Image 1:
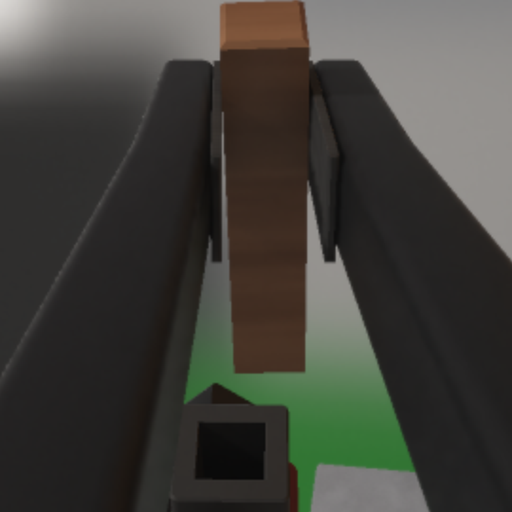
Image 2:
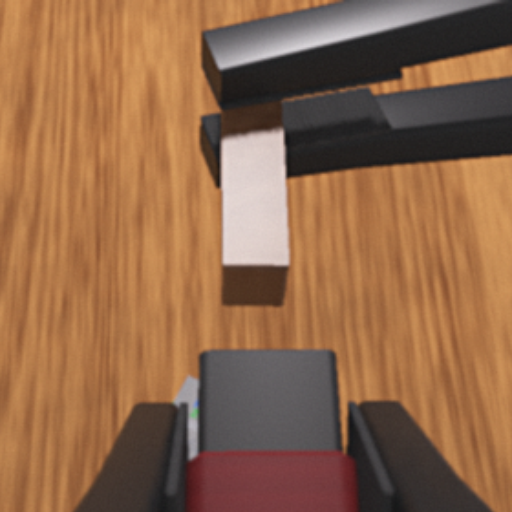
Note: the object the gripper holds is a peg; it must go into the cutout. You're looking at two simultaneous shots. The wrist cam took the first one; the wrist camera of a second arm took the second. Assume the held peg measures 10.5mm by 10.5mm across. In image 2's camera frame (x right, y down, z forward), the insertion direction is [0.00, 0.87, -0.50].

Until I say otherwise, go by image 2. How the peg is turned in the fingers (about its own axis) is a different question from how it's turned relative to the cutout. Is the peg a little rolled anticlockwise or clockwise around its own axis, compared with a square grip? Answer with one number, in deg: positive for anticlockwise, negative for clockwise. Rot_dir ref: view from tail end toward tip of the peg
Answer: 0
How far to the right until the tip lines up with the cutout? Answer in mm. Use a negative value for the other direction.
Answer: +1.4
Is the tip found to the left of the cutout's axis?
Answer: yes
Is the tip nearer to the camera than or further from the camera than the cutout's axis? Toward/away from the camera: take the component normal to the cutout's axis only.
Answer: further
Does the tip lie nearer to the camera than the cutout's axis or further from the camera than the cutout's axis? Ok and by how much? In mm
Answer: 6.5 mm further
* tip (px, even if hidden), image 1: (268, 349)
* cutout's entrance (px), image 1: (231, 449)
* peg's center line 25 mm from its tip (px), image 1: (266, 225)
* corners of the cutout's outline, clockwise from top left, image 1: (199, 421), (265, 422), (264, 479), (195, 478)
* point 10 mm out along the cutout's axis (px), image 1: (228, 409)
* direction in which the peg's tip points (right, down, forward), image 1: [0.04, 0.81, 0.58]
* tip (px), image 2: (254, 289)
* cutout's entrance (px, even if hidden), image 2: (265, 385)
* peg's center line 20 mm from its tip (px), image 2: (252, 197)
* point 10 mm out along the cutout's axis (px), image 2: (264, 329)
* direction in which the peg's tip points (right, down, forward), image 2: [0.00, 0.86, -0.51]
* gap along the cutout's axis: 22.8 mm
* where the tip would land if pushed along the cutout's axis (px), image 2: (256, 409)
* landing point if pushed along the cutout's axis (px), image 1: (271, 444)
